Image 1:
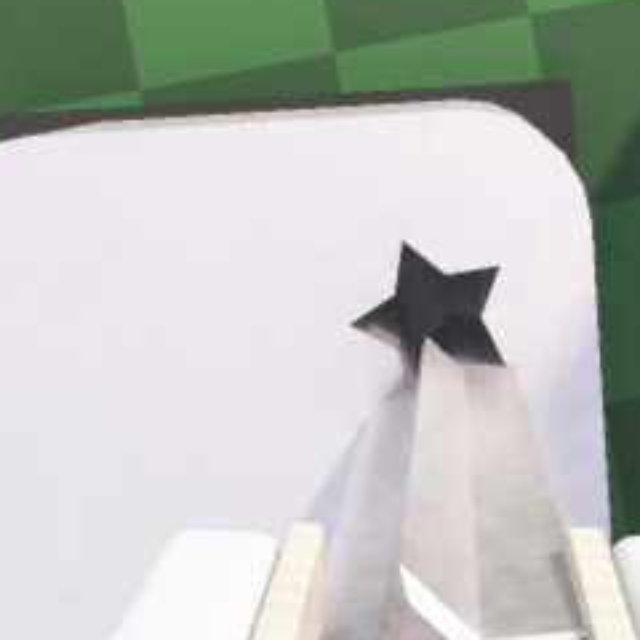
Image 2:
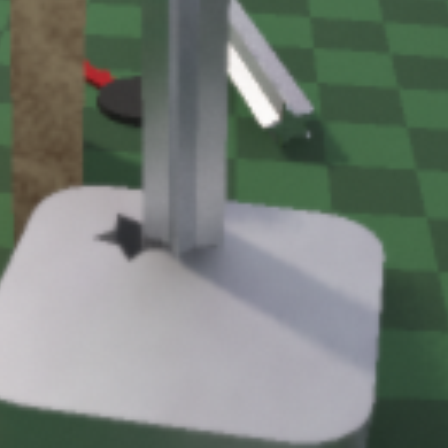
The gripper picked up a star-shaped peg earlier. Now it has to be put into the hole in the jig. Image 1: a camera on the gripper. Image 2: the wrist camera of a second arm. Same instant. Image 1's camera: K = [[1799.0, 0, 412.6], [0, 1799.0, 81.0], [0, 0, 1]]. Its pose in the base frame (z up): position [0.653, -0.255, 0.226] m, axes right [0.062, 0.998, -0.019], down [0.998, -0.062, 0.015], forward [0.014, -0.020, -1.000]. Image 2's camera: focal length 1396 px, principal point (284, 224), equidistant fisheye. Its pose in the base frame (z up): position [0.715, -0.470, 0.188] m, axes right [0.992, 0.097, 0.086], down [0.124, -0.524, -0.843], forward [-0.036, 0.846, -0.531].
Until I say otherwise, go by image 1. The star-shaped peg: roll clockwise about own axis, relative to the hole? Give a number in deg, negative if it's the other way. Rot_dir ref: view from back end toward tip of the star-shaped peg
4
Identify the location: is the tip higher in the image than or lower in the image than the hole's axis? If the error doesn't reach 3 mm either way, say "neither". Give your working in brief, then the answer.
Tip at (449, 410), hole at (434, 320)
Gap along the axis ≈ 0.4 mm
Pushed straight in, it lands at (449, 410)
Its miss has a component of 90.0 px down in the image
Scale that way ≈ 10.12 px/mm
Offset = 90.0 / 10.12 = 8.9 mm
Answer: lower
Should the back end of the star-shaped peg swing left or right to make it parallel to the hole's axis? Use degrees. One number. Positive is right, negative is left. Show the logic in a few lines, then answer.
Tip at (449, 410)
50 mm back along its center line: (450, 519)
If it were straight, that would be at (450, 551)
The difference has a component of 0.1 px left
At about 14.17 px/mm, that's 0.1 / 14.17 = 0.0 mm
Its back end leans asin(0.0 / 50) = 0° that way
Answer: 0
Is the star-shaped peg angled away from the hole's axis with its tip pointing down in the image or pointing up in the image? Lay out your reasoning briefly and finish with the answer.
Tip at (449, 410)
50 mm back along its center line: (450, 519)
If it were straight, that would be at (450, 551)
The difference has a component of 31.9 px up in the image
At about 14.11 px/mm, that's 31.9 / 14.11 = 2.3 mm
Its back end leans asin(2.3 / 50) = 3° that way, so its tip points down in the image
Answer: down
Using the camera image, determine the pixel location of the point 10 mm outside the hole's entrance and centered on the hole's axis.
(433, 336)
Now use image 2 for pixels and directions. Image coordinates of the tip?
(186, 237)
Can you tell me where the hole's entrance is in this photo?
(137, 236)
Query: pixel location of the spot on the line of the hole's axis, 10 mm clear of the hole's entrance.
(139, 189)
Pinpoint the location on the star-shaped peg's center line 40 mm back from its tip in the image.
(188, 37)
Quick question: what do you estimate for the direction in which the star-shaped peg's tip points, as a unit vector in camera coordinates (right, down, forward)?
[-0.04, 0.85, 0.53]
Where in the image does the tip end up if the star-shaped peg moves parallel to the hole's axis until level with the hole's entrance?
(186, 239)
